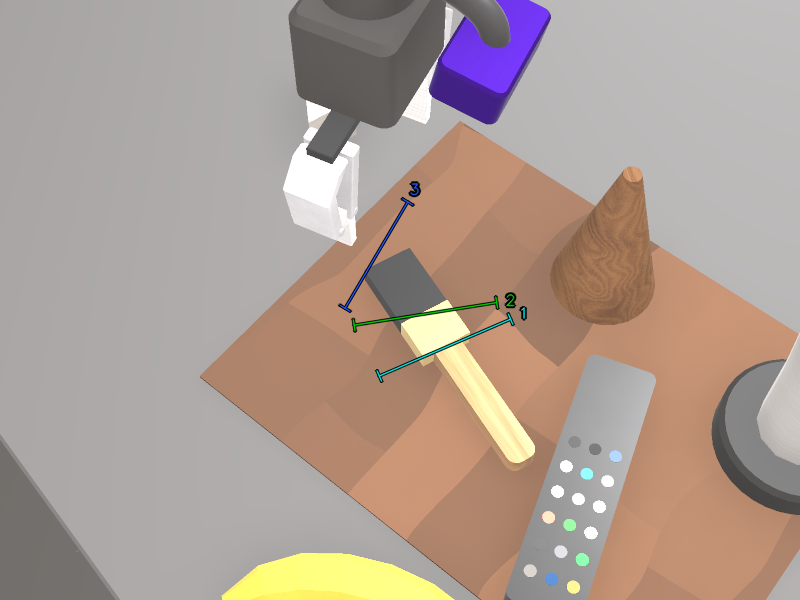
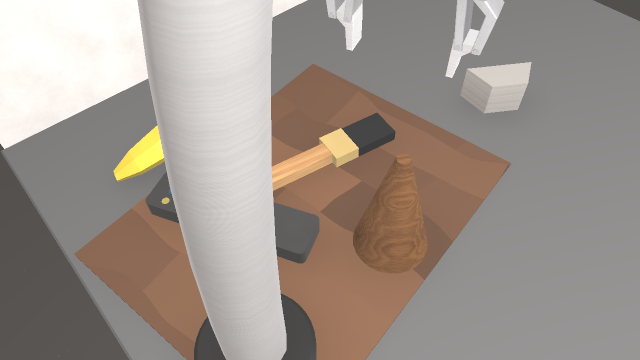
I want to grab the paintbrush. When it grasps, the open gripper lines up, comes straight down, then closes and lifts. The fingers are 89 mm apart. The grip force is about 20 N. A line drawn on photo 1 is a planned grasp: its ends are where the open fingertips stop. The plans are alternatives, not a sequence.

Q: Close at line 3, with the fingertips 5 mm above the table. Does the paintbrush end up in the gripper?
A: No.

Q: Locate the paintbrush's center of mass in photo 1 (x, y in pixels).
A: [445, 347]

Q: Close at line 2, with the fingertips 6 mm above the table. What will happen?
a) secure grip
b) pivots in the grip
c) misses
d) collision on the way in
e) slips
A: a
